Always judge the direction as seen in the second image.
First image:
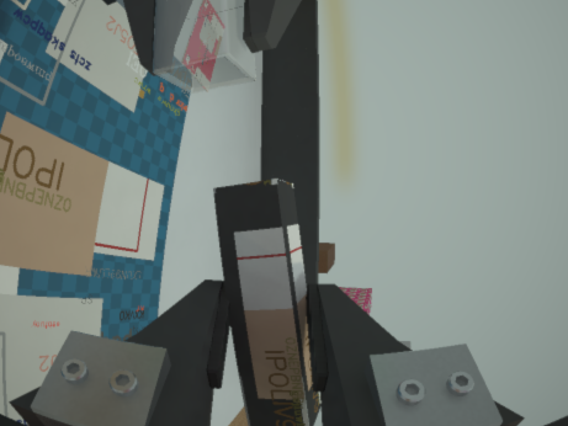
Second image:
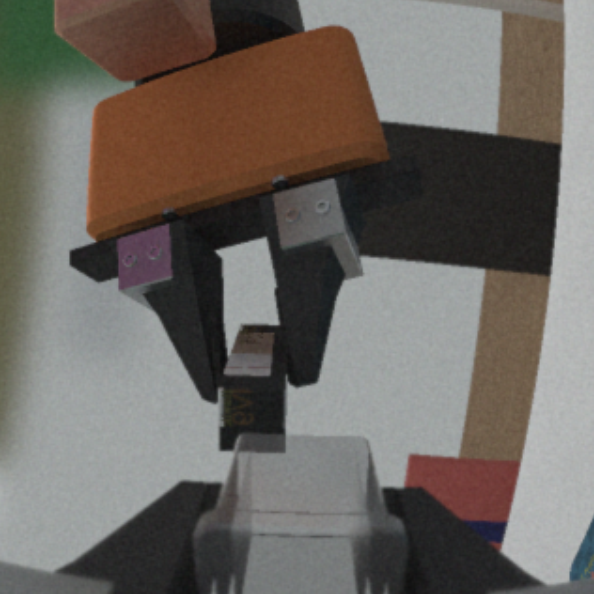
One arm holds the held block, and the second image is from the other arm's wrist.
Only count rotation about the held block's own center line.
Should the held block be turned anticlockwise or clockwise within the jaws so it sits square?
anticlockwise
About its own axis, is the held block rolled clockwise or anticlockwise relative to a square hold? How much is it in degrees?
17° clockwise
